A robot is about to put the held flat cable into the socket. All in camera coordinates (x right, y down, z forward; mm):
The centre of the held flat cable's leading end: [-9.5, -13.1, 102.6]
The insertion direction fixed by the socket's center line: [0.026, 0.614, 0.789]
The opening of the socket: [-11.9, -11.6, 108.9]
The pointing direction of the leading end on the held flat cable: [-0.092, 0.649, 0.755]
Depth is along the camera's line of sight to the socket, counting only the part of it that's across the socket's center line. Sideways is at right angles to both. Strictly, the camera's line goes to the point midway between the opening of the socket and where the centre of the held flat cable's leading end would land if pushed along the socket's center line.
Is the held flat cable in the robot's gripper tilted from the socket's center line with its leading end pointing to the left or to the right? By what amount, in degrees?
Left, 7°
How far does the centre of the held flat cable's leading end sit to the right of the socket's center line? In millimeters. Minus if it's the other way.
+2.1
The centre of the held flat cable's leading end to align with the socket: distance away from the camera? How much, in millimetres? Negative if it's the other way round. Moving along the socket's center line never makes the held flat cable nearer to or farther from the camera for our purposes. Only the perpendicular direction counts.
+3.1
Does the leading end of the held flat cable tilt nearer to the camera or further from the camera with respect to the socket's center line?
Nearer
